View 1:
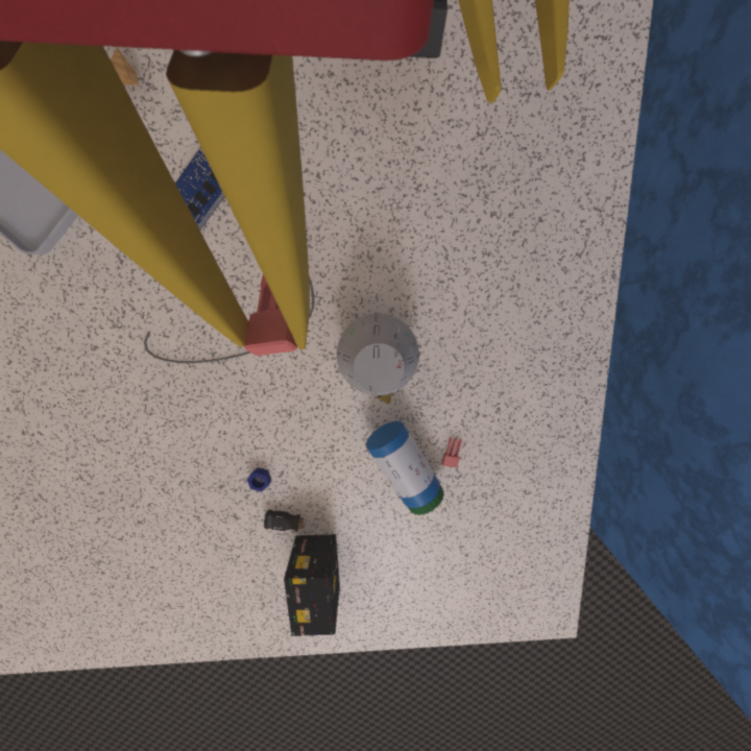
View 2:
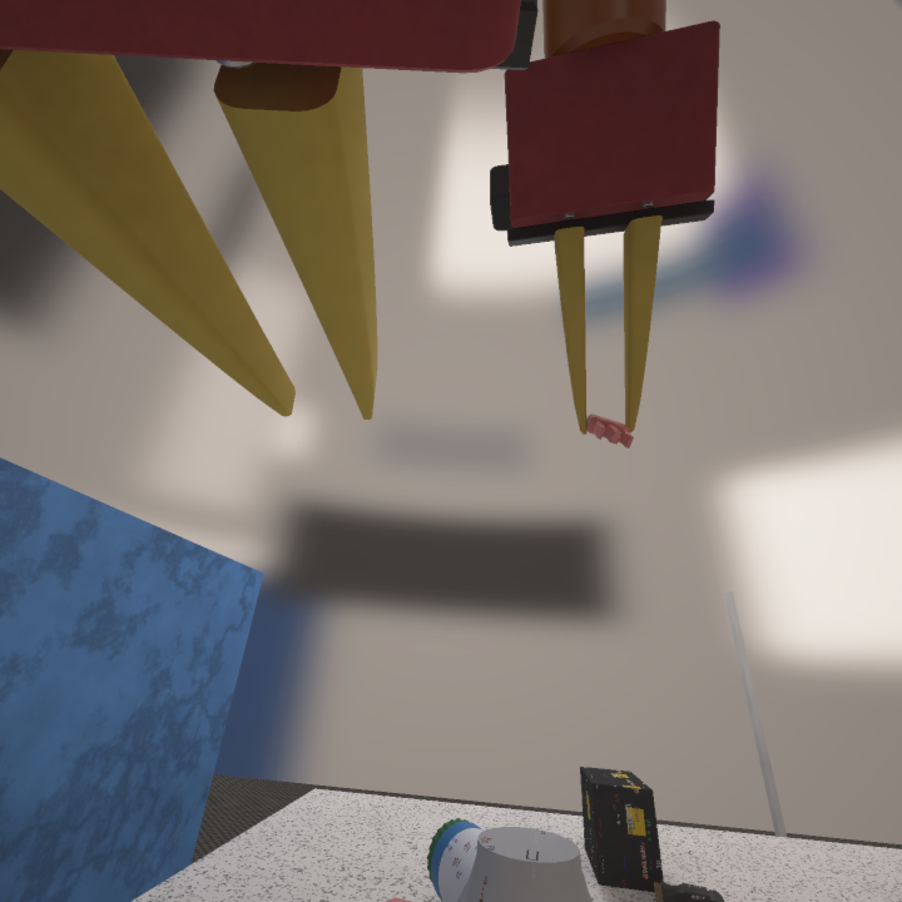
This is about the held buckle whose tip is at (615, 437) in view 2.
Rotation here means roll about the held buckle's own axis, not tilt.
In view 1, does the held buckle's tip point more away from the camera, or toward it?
away
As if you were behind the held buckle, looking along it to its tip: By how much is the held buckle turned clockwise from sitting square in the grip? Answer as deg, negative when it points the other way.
-21
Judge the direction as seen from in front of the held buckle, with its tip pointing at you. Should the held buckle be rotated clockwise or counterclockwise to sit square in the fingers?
counterclockwise
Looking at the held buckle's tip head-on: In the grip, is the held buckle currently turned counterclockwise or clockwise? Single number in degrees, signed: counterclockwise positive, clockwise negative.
-21
